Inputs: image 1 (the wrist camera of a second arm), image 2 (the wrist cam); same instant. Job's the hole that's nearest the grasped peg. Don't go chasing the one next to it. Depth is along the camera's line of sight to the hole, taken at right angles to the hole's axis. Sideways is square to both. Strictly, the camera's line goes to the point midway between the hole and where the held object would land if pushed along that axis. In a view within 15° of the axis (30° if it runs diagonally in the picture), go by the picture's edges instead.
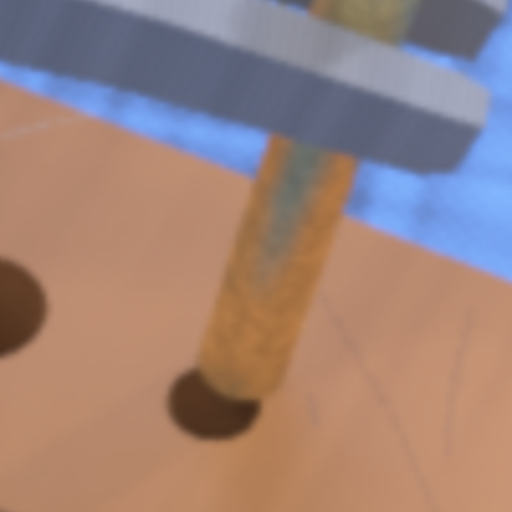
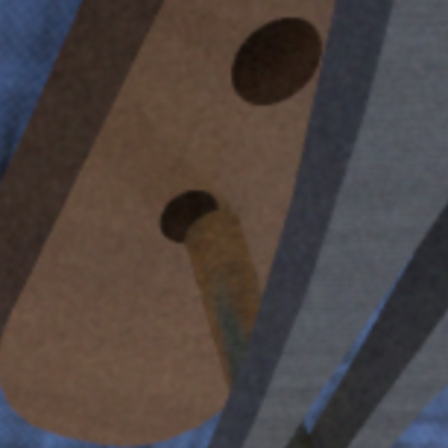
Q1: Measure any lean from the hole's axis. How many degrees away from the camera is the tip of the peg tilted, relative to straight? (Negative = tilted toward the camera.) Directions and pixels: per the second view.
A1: -9°
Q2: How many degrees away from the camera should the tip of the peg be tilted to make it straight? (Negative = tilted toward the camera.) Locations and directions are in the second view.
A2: 9°
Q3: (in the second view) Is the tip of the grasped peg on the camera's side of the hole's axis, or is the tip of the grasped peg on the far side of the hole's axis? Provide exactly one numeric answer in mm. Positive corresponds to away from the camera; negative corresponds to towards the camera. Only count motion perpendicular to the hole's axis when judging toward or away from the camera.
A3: 2
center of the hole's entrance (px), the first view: (214, 402)
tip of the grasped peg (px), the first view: (240, 368)
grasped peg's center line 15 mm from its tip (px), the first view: (303, 182)
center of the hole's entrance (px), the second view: (188, 216)
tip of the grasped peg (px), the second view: (211, 229)
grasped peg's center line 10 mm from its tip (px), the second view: (237, 313)
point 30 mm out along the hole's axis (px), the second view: (272, 441)
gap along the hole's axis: 0 mm
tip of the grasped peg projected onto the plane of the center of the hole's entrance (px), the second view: (210, 226)
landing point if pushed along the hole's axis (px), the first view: (240, 373)
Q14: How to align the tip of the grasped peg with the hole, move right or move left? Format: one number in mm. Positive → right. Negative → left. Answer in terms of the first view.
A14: -1
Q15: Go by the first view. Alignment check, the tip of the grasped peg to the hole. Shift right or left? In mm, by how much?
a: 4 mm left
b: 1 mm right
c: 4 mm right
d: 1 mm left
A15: d
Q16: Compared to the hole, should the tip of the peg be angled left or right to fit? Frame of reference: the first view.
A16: Right.
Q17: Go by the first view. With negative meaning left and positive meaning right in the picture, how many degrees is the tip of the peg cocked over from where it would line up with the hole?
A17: -10°
